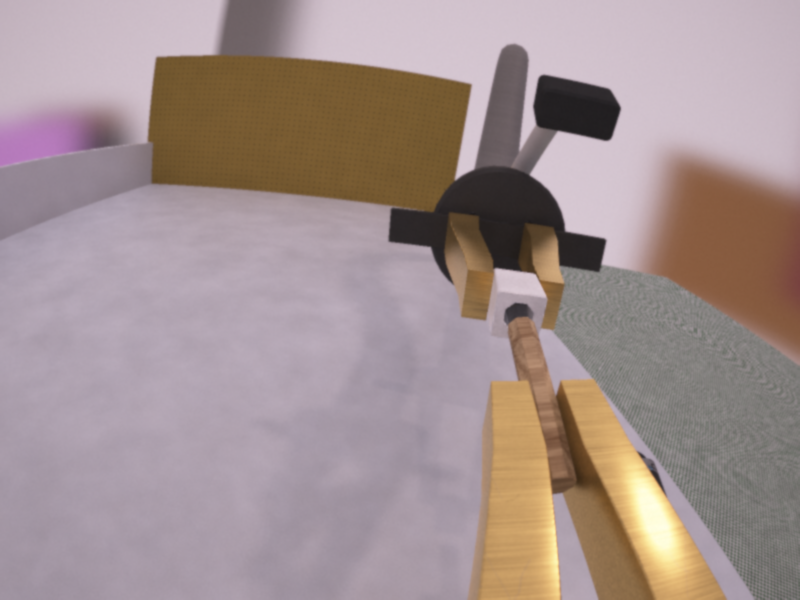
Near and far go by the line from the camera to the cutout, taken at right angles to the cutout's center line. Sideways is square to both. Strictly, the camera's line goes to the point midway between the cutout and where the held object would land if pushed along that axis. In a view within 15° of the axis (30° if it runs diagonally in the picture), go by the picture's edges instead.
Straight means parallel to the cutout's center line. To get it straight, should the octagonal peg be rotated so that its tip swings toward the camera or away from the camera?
Away from the camera
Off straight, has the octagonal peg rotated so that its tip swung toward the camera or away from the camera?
Toward the camera
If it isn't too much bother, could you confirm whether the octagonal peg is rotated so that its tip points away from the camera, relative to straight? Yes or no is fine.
No
